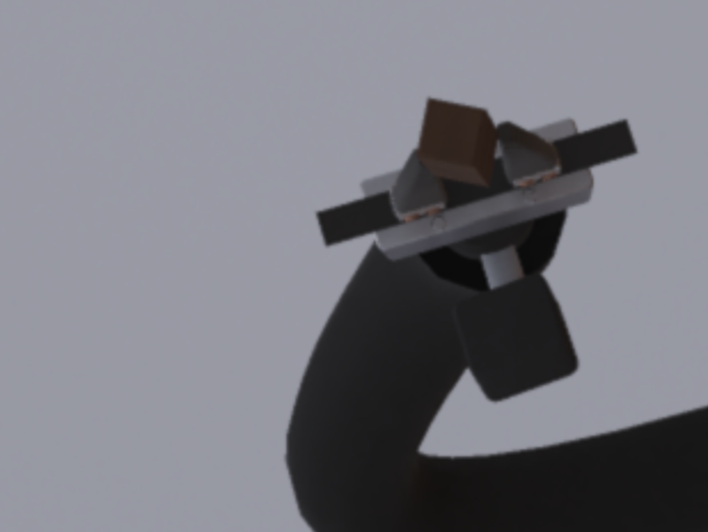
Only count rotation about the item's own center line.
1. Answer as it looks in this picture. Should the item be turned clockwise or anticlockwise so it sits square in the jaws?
Anticlockwise
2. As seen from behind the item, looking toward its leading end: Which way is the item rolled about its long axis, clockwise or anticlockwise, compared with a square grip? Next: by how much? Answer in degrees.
28° anticlockwise
